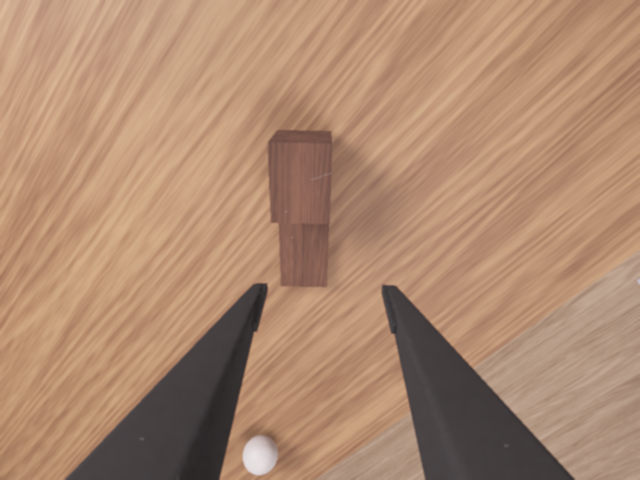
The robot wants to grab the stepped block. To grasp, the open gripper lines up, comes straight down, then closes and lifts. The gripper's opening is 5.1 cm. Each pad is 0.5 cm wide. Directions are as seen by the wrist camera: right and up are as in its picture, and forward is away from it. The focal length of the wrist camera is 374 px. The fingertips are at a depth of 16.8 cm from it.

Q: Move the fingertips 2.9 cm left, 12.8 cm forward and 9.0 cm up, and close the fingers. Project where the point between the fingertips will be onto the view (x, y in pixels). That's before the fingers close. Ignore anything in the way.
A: (286, 154)

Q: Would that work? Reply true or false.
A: false

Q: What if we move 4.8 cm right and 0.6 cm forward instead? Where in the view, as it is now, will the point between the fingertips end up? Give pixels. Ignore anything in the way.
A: (428, 285)

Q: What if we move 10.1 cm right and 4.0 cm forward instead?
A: (504, 278)

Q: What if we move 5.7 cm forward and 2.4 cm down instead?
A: (323, 315)

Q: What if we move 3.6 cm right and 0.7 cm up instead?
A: (405, 272)
